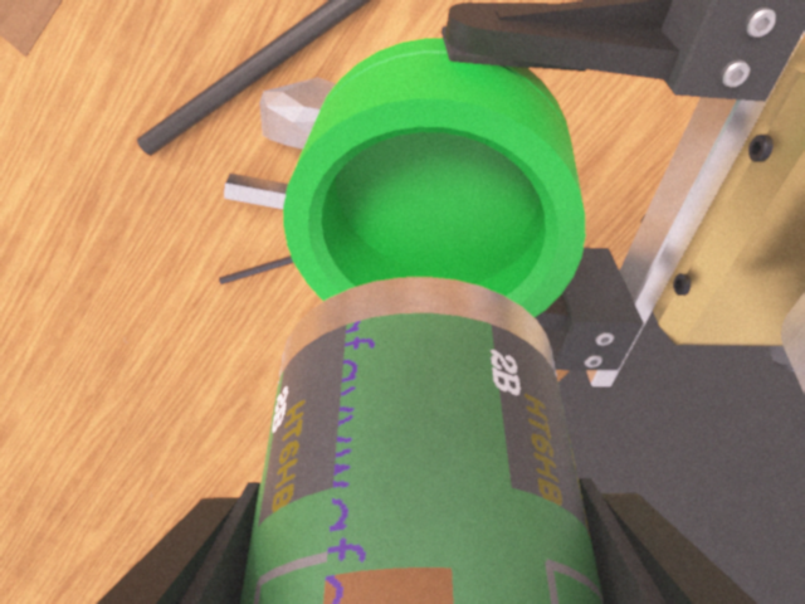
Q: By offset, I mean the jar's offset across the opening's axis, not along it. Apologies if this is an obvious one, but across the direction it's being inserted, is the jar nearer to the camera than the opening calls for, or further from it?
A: nearer

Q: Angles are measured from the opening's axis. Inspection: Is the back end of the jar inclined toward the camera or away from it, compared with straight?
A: The back end is inclined 3° away from the camera.

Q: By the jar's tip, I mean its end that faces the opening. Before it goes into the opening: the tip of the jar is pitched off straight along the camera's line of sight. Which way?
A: Toward the lens

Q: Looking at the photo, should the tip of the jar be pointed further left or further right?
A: It should be pointed further right.

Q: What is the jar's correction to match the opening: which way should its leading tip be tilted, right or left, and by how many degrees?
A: Right, 6 degrees
